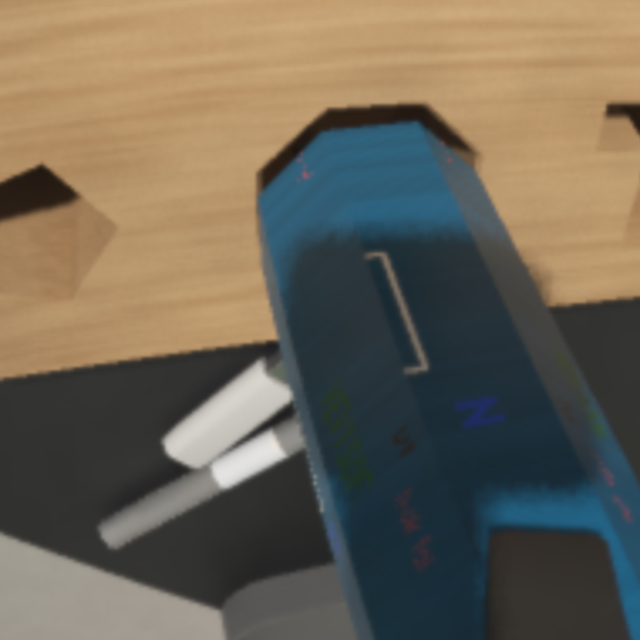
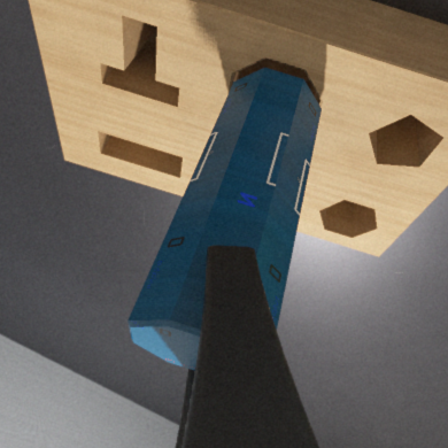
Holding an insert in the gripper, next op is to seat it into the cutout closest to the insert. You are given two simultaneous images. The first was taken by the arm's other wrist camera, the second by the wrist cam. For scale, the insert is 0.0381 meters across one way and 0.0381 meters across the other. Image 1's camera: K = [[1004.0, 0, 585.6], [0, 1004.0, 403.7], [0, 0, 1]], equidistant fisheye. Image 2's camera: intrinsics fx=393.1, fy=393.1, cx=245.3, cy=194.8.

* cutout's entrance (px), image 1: (369, 199)
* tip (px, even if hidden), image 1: (366, 215)
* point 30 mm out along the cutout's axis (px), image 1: (406, 318)
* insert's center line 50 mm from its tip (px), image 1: (444, 426)
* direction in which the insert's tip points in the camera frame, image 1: [-0.37, -0.72, 0.59]
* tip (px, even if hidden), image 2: (273, 107)
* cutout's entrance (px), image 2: (272, 103)
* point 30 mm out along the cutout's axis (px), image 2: (259, 148)
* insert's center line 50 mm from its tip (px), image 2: (245, 197)
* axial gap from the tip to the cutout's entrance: 3.6 mm
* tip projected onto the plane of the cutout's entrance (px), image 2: (275, 103)
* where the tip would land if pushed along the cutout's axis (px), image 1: (362, 202)

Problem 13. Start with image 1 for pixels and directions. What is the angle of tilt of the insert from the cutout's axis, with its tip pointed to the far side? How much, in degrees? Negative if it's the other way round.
3

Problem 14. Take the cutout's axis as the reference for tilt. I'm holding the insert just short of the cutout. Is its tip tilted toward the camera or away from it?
Away from the camera.

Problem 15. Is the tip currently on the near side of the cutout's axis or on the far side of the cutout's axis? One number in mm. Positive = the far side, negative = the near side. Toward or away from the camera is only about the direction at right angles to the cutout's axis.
0.1
